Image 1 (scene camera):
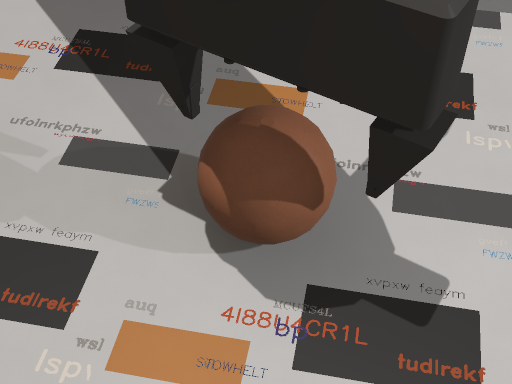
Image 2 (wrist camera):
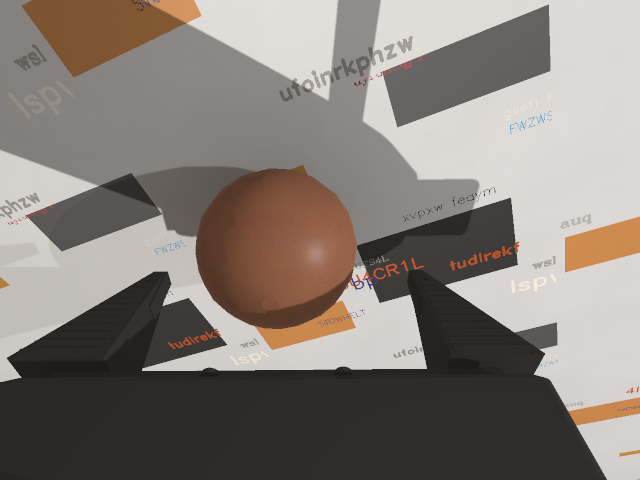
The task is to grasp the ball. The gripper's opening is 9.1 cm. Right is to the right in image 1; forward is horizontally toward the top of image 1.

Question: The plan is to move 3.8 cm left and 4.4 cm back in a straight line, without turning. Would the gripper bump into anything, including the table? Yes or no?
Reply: No
